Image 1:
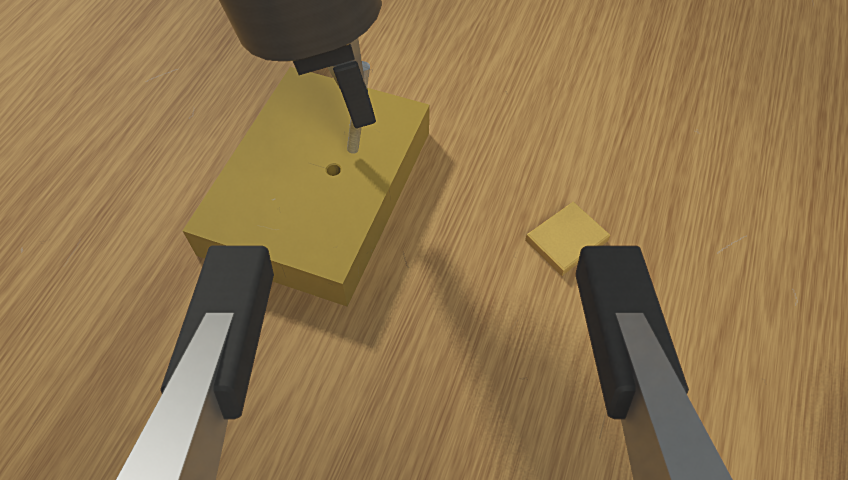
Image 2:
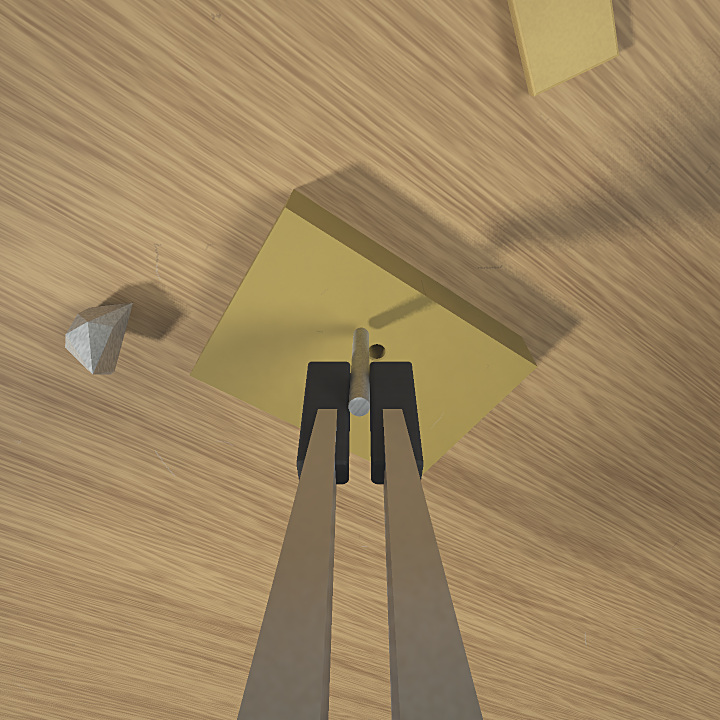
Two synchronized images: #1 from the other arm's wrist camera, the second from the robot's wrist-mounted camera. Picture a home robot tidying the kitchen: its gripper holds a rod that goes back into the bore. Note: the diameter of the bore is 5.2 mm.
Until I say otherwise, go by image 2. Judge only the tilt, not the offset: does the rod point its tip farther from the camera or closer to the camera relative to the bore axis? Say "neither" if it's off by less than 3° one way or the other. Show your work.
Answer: If it were straight, the rod would be seen about 31° from end-on
It's seen about 21° from end-on
Its tail end leans 31 - 21 = 10° closer to the camera, so its tip points farther from the camera
Answer: farther
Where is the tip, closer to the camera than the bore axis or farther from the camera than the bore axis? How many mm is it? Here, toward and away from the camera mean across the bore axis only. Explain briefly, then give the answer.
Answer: Image 2: tip at (361, 334), bore at (376, 352)
Image 1: tip at (352, 149), bore at (333, 169)
Let g be the gap along the axis, d the offset away from image 2's camera, and s the offset to the right in image 2
s ≈ -4.4 mm
In image 2 it looks -5.1 mm out along the axis: 0.55 g + 0.84 d + 0.02 s = -5.1
In image 1 it looks 8.3 mm across the axis (right is positive): -1.0 d + 0.05 s = 8.3
Solving: g = 3.9 mm, d = -8.5 mm
Answer: closer, 8.5 mm
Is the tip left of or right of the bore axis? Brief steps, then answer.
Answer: Tip at (361, 334), bore at (376, 352)
Gap along the axis ≈ 3.9 mm
Pushed straight in, it lands at (361, 327)
Its miss has a component of 15.3 px left
Scale that way ≈ 3.45 px/mm
Offset = 15.3 / 3.45 = 4.4 mm
Answer: left
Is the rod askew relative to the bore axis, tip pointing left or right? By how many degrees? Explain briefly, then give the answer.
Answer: Tip at (361, 334)
30 mm back along its center line: (359, 383)
If it were straight, that would be at (360, 403)
The difference has a component of 0.2 px left
At about 4.48 px/mm, that's 0.2 / 4.48 = 0.0 mm
Its tail end leans asin(0.0 / 30) = 0° that way
Answer: 0°
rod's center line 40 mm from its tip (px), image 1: (363, 66)
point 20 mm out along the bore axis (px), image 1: (327, 134)
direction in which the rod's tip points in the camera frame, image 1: [-0.17, 0.55, 0.81]
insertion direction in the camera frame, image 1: [0.00, 0.52, 0.85]
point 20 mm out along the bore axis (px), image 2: (378, 394)
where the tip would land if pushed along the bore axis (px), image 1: (353, 155)
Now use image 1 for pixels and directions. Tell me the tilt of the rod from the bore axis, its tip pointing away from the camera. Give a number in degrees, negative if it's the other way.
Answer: -1
